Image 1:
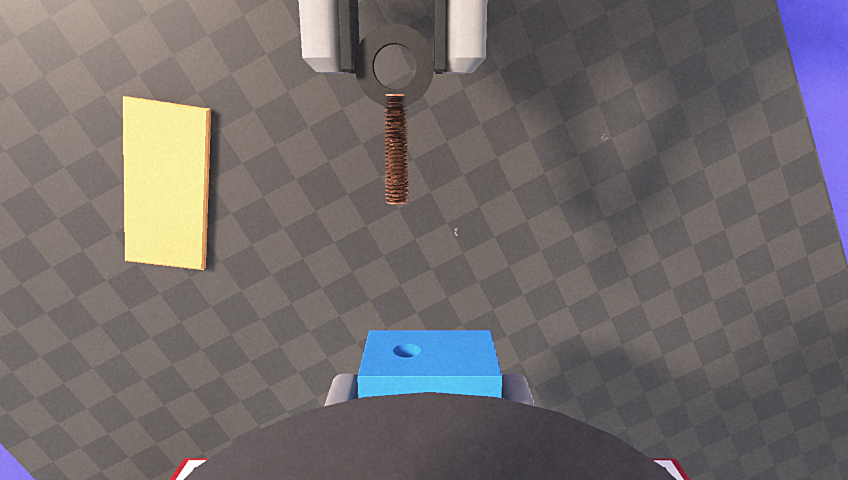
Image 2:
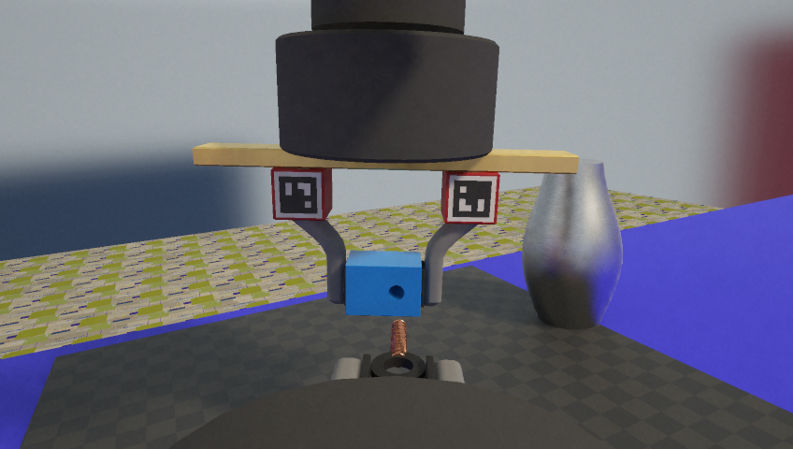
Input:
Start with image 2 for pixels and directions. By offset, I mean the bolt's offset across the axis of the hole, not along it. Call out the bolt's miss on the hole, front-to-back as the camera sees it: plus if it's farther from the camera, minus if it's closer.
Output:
-2.7 mm
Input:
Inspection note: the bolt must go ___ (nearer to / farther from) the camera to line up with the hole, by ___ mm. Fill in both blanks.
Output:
Farther from, 2.7 mm
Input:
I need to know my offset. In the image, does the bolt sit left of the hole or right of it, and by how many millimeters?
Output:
Right of it, 1.1 mm
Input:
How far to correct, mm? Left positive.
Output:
1.1 mm
